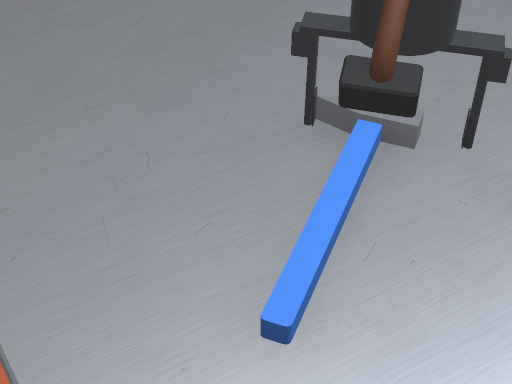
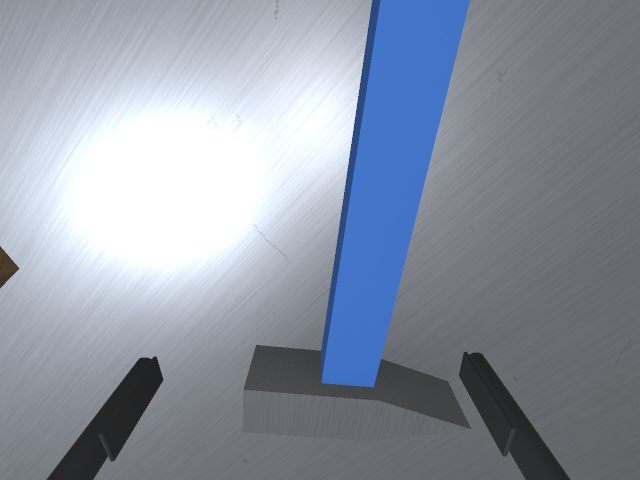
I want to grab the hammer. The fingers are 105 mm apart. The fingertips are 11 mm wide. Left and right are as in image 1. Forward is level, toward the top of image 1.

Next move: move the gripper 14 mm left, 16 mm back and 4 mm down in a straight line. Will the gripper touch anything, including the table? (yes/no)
no
